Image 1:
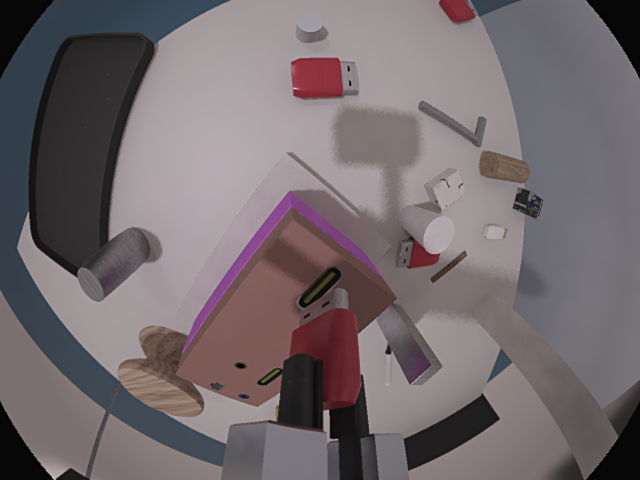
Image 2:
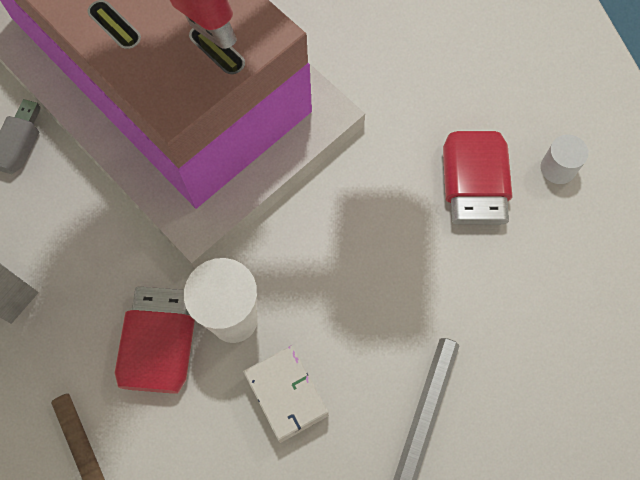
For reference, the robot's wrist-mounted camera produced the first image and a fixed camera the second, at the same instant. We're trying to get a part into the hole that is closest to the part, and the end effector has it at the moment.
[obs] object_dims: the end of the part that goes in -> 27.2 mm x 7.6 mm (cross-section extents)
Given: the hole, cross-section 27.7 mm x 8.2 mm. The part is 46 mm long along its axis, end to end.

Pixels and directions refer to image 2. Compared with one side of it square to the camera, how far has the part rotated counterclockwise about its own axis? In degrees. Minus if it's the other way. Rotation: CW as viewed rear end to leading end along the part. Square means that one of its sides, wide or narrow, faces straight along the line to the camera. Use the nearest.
21

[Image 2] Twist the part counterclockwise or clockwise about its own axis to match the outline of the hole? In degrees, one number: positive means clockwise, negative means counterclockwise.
0

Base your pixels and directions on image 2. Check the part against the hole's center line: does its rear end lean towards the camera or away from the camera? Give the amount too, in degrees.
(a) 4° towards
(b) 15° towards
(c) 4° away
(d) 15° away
d

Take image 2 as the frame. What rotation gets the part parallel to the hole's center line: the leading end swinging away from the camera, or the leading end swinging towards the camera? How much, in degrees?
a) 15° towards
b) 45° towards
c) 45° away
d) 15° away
d
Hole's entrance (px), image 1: (319, 289)
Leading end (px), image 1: (322, 303)
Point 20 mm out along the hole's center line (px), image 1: (326, 316)
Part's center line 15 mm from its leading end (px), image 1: (322, 332)
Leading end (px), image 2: (212, 31)
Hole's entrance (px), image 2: (216, 48)
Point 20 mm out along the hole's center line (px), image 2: (209, 18)
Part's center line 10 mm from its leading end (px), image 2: (203, 12)
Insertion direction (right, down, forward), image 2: [0.01, 0.35, 0.94]
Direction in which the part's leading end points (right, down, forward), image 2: [0.23, 0.52, 0.82]
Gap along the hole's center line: 11.5 mm
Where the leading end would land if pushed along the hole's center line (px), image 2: (217, 48)
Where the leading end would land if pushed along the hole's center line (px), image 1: (319, 289)
